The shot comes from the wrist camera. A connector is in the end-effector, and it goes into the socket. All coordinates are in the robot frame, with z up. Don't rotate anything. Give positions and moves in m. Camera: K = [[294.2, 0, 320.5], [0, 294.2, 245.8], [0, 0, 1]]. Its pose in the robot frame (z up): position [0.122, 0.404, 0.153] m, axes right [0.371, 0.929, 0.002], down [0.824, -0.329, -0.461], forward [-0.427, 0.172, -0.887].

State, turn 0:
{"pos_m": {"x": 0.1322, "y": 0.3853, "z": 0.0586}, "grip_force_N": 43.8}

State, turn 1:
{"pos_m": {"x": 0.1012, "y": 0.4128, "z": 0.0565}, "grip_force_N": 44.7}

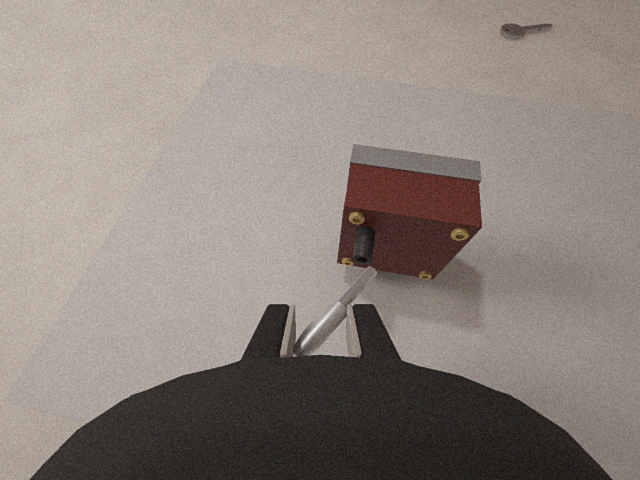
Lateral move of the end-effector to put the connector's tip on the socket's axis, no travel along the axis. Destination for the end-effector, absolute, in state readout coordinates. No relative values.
{"x": 0.0992, "y": 0.4097, "z": 0.0476}
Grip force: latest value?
44.7 N
